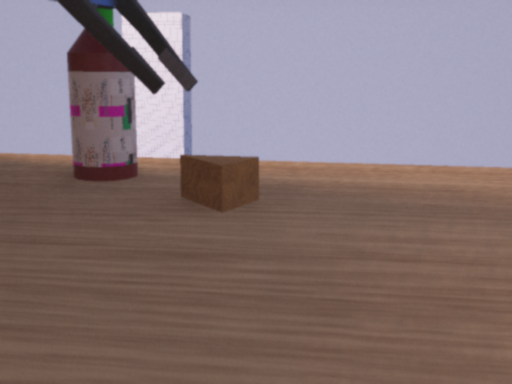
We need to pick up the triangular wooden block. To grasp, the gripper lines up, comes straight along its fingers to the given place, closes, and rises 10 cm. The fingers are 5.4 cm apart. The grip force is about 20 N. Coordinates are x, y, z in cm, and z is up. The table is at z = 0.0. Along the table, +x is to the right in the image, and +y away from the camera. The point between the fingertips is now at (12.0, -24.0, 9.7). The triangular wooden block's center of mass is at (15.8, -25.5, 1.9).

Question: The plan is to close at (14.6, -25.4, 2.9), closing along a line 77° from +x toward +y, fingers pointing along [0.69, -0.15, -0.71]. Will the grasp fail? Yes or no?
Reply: No
